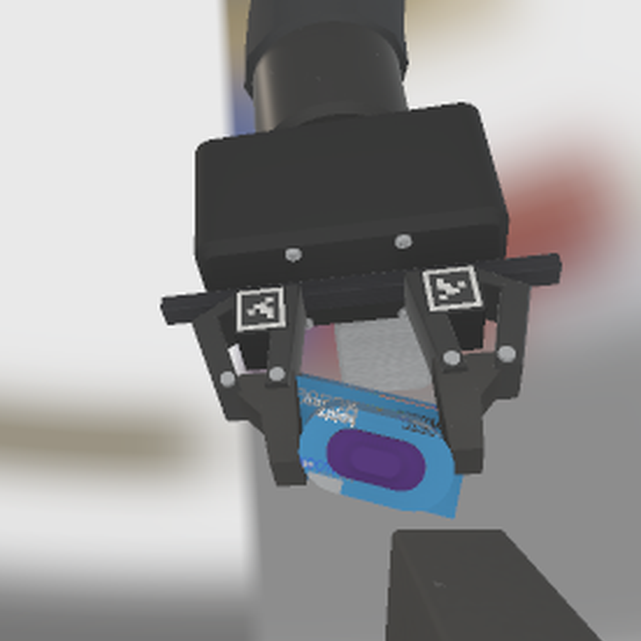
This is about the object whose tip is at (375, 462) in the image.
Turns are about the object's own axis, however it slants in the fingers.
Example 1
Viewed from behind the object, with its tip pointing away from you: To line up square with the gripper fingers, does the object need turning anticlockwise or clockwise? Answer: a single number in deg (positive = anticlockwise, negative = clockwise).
-19
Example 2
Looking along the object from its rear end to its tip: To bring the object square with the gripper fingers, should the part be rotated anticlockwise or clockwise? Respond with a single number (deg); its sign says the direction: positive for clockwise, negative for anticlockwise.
19
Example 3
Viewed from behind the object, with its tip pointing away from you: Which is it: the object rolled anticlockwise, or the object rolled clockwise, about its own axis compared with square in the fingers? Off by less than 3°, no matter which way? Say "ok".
anticlockwise
